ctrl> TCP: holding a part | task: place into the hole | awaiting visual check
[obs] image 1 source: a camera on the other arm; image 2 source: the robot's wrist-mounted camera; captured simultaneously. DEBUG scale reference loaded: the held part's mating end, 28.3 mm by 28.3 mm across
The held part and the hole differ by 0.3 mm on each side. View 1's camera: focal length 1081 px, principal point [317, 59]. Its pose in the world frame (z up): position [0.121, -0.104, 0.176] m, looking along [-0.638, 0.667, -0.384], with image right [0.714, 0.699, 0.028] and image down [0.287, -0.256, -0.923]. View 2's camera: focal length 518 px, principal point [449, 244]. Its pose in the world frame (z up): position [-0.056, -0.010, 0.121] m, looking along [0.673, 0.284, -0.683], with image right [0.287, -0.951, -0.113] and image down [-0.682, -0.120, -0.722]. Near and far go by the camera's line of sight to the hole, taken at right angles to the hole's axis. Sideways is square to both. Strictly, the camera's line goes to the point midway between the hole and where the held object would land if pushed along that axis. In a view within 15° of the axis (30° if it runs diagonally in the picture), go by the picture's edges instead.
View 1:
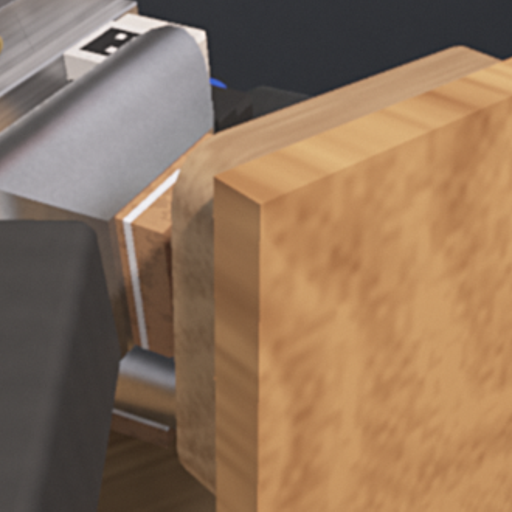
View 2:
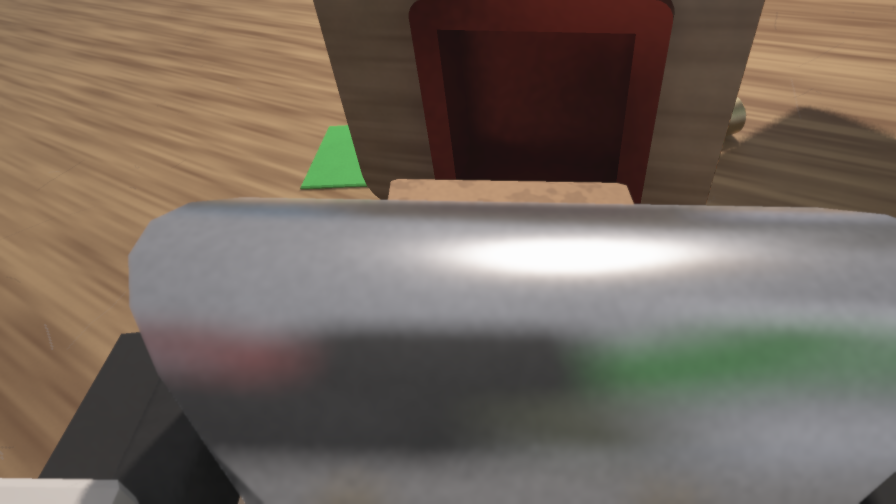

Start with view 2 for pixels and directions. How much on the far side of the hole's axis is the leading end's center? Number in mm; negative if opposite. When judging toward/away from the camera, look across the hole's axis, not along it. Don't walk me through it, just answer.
6.9
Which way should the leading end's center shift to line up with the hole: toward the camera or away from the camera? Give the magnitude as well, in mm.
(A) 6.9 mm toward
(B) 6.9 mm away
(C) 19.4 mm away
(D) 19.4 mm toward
A
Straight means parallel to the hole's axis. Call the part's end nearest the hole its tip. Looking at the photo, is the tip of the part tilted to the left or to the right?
To the left.
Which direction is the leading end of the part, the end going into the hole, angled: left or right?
left
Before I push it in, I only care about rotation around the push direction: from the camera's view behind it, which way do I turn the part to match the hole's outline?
Counterclockwise
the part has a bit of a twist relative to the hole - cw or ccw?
cw
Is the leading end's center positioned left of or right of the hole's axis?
Right
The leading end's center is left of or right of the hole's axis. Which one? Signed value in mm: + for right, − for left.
3.3
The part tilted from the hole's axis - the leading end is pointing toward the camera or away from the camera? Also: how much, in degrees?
Away, 6 deg
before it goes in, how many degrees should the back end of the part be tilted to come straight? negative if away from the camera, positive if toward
-6°
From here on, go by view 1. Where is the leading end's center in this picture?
[213, 250]
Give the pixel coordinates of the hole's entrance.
[310, 271]
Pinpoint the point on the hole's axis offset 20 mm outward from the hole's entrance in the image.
[232, 221]
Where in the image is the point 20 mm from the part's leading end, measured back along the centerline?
[124, 220]
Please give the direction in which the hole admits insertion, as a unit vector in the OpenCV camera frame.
[0.68, 0.30, -0.67]
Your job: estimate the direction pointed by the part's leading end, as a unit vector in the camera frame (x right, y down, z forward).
[0.88, 0.20, -0.43]
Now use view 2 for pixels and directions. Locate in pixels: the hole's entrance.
[530, 120]
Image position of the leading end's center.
[498, 258]
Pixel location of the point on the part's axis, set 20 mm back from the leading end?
[509, 383]
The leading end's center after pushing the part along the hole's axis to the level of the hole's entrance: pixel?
[536, 160]
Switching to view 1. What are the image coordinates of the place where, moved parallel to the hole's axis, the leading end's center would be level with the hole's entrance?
[305, 312]
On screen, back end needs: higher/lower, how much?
Higher, 13°
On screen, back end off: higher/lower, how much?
Lower, 13°
